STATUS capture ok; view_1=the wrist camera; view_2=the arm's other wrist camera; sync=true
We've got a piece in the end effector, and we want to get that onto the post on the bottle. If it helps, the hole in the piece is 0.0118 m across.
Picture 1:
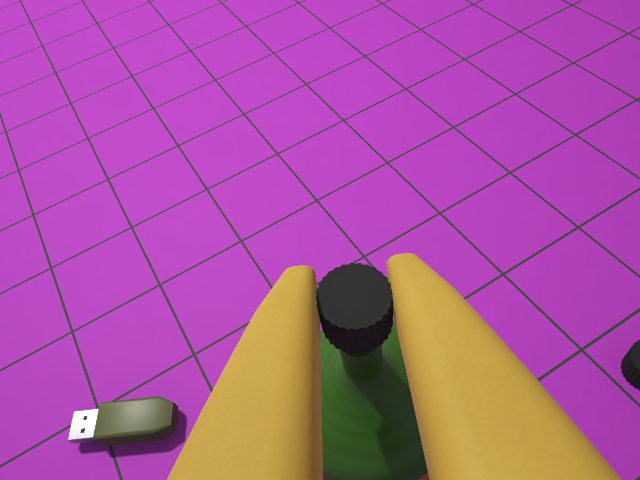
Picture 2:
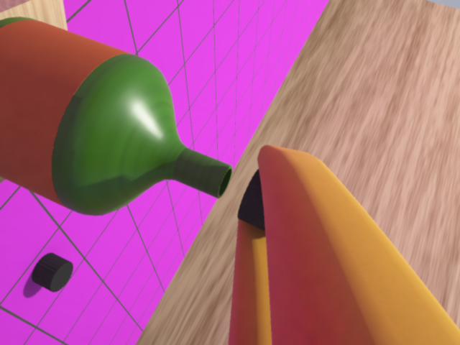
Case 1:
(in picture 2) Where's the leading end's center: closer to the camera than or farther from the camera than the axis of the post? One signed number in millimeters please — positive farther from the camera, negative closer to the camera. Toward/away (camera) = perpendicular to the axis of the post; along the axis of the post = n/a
0.1

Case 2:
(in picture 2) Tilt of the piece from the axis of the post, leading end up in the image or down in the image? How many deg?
2° up

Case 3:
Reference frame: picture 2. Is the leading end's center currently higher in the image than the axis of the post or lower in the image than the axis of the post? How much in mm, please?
0.2 mm lower

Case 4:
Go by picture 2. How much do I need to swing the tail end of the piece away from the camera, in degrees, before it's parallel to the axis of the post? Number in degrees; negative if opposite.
0
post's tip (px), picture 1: (358, 337)
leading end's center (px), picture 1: (357, 320)
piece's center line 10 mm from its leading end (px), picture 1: (354, 299)
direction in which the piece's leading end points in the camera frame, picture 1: [0.11, 0.59, 0.80]
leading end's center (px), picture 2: (249, 192)
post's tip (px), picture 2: (225, 182)
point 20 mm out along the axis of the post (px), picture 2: (286, 207)
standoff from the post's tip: 8.2 mm
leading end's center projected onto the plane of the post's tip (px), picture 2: (225, 182)
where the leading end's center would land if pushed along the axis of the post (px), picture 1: (359, 336)
